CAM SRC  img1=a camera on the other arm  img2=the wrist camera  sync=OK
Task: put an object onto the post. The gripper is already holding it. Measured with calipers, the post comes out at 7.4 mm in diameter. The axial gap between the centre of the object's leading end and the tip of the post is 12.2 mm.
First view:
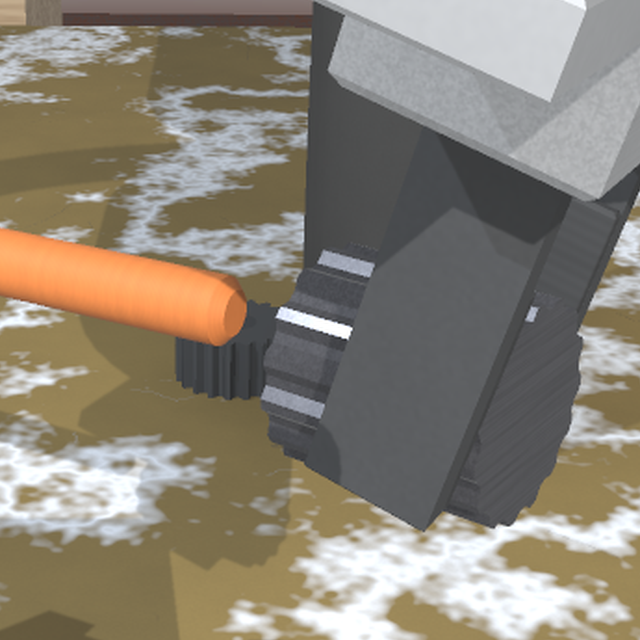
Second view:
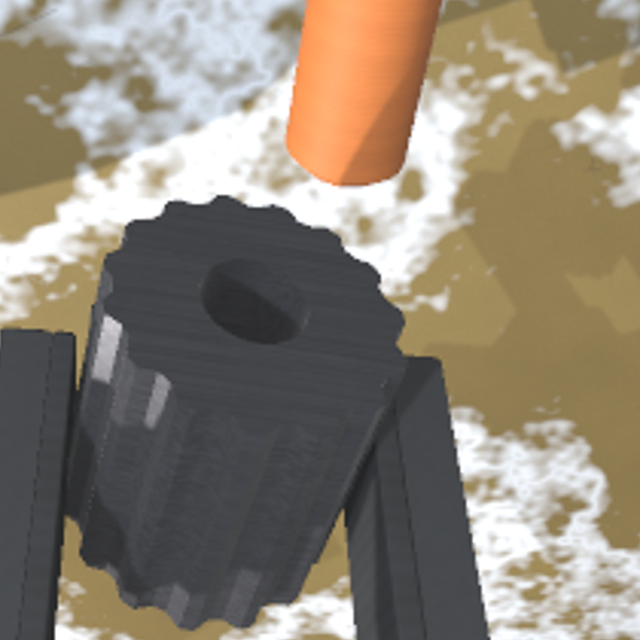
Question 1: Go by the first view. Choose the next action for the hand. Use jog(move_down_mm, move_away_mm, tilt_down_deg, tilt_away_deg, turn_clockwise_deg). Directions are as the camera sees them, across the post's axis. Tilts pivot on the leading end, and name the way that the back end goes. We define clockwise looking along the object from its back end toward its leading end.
jog(-1.8, 3.7, -4, 5, 0)
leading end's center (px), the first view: (323, 351)
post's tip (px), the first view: (235, 313)
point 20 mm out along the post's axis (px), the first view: (414, 352)
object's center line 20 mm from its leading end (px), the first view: (508, 407)
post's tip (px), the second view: (341, 163)
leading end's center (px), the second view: (254, 299)
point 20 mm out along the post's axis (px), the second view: (298, 381)
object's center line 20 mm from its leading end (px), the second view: (197, 475)
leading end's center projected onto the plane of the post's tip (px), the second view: (275, 159)
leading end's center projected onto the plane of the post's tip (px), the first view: (215, 326)
